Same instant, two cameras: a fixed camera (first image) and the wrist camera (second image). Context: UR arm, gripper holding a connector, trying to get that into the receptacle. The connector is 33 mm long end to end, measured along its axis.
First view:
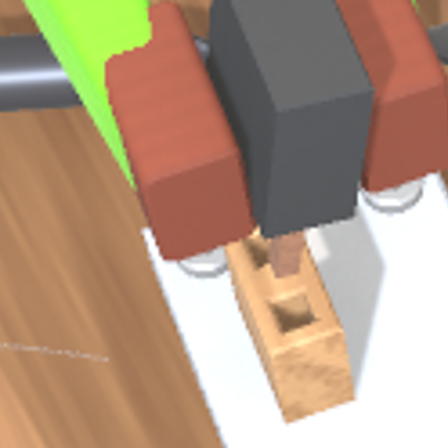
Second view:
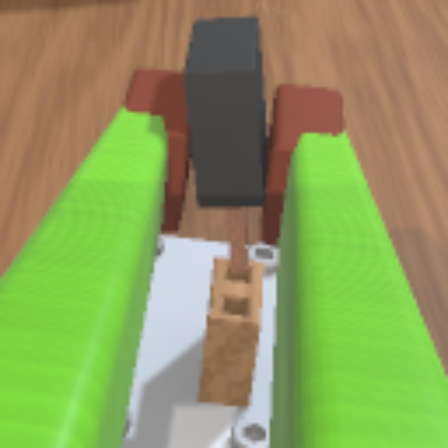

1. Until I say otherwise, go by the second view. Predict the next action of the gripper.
Tilt the connector's top 10° to the right, pivoting on its tip. Shift the connector 0.8 mm further from the camera. Then push it straight in.
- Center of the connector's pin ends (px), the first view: [270, 233]
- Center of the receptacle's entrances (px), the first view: [280, 277]
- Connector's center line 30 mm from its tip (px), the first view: [291, 45]
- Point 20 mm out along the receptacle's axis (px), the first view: [258, 172]
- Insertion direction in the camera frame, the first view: [-0.01, 0.42, 0.91]
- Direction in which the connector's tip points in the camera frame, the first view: [-0.18, 0.47, 0.86]
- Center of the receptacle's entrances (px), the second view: [236, 288]
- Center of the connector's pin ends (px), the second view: [241, 250]
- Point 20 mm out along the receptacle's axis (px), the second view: [251, 174]
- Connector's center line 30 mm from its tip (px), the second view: [224, 64]
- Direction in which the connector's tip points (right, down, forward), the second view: [0.11, 0.88, 0.46]
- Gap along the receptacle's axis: 7.5 mm
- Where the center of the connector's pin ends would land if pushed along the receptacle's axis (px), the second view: [236, 291]
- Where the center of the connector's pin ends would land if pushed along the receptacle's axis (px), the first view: [278, 271]
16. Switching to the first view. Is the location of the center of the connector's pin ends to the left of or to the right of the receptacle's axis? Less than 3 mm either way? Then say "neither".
neither
